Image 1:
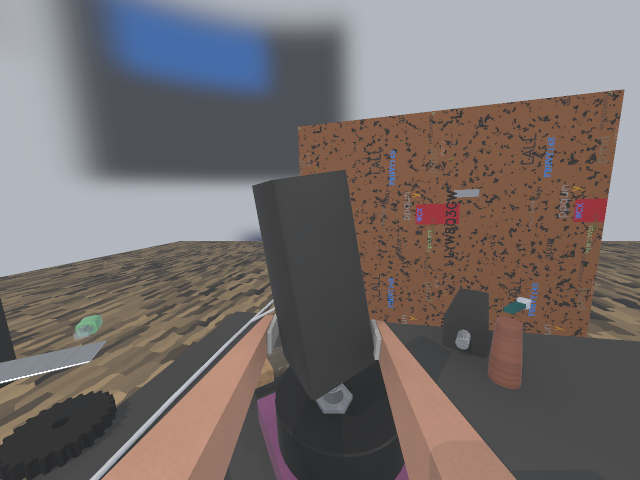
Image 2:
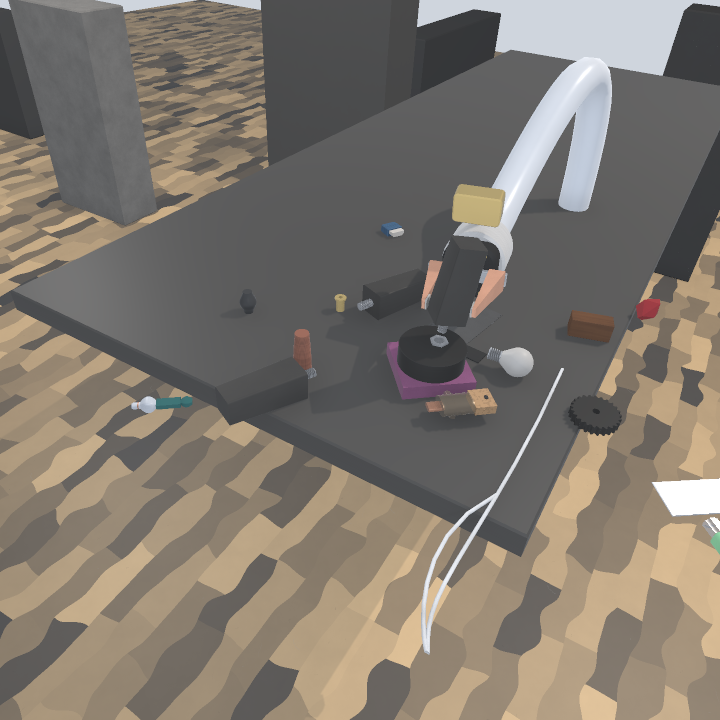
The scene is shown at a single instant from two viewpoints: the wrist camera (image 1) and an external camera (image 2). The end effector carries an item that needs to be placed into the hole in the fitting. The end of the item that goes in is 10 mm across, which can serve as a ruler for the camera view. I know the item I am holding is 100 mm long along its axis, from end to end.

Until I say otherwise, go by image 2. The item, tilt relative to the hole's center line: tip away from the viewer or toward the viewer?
Toward
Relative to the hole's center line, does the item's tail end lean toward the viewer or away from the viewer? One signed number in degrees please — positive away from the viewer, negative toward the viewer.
4
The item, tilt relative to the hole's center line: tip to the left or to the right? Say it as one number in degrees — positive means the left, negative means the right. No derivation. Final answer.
7
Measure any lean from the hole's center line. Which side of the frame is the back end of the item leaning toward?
Right
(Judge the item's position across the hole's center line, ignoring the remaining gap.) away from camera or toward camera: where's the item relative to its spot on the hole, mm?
away from camera, 4 mm
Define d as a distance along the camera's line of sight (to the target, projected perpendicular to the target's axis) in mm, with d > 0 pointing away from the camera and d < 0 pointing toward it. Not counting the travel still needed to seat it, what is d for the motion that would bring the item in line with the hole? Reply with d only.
-4
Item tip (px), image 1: x=332, y=384
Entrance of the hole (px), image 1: x=333, y=395
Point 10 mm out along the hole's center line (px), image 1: x=332, y=378
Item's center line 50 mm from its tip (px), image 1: x=316, y=293
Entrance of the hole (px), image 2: x=439, y=340
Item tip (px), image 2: x=441, y=330
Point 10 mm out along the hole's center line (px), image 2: x=440, y=332
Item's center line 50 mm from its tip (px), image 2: x=454, y=289
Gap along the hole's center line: 9 mm
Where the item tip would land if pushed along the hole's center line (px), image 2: x=440, y=338
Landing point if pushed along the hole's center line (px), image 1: x=332, y=401
